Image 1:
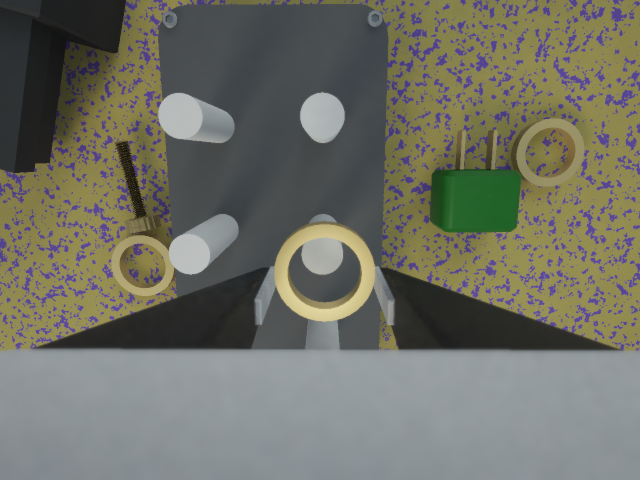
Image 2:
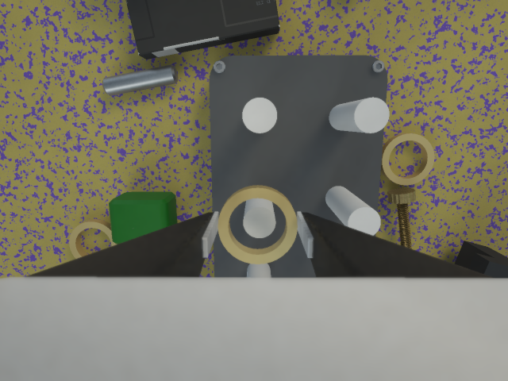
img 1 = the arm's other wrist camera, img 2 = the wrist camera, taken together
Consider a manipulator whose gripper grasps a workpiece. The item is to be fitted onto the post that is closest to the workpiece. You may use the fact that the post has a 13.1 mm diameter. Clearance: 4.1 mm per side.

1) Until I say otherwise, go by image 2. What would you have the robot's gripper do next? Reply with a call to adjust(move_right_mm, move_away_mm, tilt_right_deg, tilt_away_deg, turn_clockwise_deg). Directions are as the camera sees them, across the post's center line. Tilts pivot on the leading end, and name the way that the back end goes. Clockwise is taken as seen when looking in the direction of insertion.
adjust(0.7, 2.5, 0, 0, 0)
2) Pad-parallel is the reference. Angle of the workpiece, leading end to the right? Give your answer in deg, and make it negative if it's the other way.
0
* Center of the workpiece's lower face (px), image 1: [324, 268]
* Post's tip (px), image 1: [322, 254]
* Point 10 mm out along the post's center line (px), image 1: [322, 262]
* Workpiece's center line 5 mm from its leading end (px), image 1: [324, 273]
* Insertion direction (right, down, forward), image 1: [0.01, -0.20, 0.98]
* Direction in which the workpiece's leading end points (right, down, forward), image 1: [0.01, -0.21, 0.98]
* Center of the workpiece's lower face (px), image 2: [257, 222]
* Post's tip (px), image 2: [259, 222]
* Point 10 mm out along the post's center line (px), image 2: [259, 230]
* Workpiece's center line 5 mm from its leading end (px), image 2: [257, 226]
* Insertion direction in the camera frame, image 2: [0.01, -0.20, 0.98]
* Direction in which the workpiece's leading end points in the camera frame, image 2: [0.01, -0.19, 0.98]
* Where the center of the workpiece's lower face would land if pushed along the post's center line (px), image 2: [257, 216]
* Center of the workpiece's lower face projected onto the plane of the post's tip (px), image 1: [324, 262]
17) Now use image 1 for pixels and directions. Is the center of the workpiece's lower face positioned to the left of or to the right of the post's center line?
Right
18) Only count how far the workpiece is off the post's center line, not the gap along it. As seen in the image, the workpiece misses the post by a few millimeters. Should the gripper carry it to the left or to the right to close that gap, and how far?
To the left, 0.7 mm
